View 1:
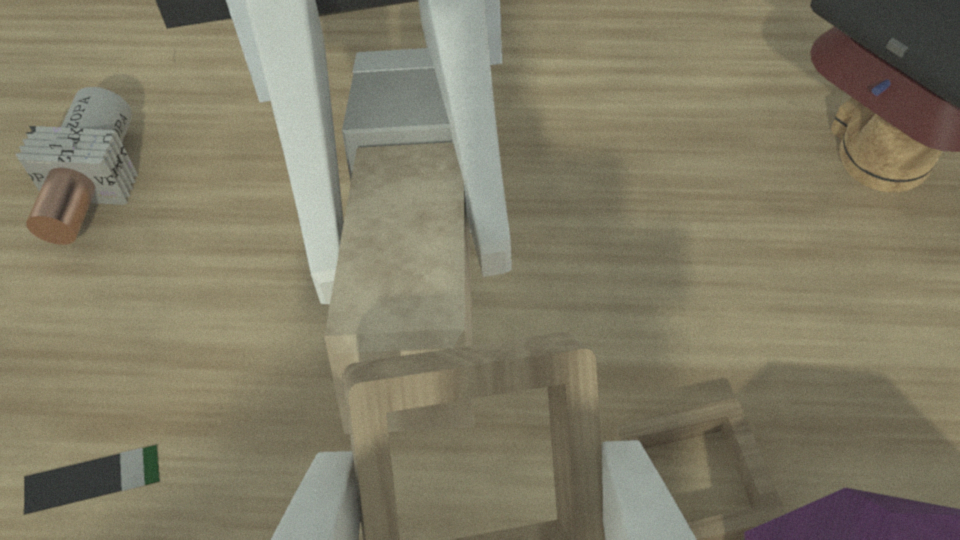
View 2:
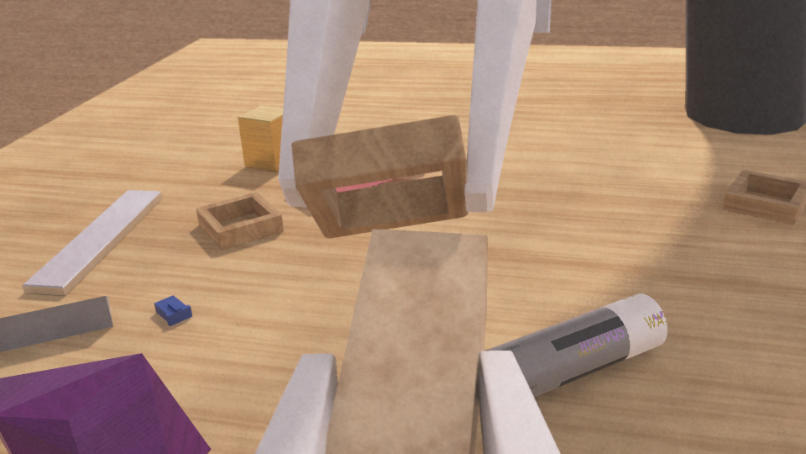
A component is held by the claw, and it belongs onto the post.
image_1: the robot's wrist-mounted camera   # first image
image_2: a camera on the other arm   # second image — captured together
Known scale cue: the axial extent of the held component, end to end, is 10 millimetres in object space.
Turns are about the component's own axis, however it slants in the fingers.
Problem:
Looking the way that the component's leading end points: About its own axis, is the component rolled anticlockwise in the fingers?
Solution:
Yes
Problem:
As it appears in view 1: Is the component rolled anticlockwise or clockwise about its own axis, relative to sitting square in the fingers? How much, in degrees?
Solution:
Anticlockwise, 3°
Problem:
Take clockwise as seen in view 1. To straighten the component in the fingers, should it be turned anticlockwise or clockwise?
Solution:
Clockwise
